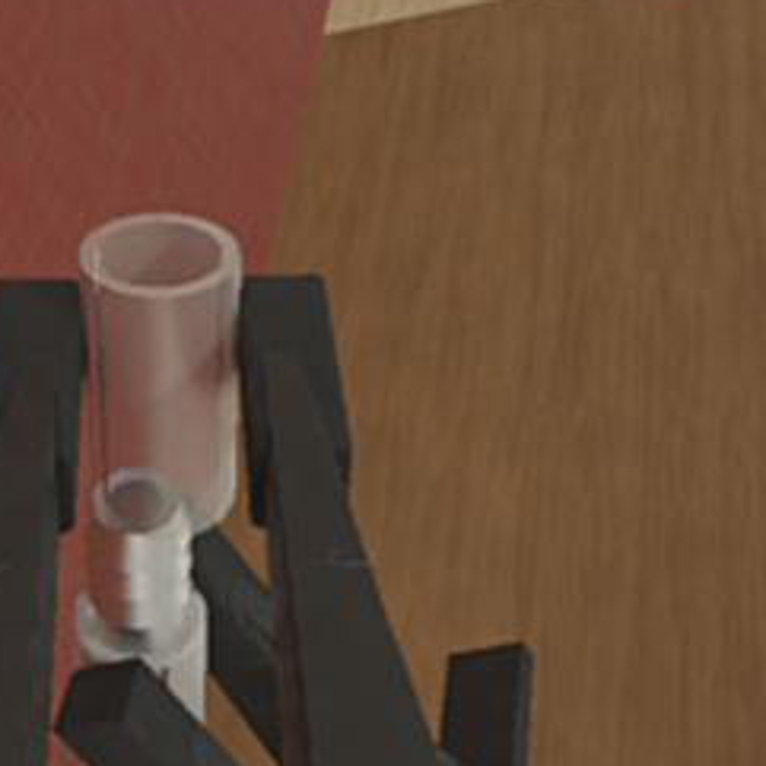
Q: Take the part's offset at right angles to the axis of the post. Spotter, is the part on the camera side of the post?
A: Yes

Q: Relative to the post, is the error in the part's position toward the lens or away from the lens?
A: Toward the lens

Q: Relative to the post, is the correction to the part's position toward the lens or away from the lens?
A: Away from the lens

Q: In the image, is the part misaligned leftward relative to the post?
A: No

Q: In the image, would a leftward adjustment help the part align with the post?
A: Yes

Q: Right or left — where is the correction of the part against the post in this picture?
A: Left

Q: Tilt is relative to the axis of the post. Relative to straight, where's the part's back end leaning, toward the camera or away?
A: It's leaning away from the camera.

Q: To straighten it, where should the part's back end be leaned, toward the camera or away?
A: It should be leaned toward the camera.

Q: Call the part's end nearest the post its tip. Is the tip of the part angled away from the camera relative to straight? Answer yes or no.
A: no
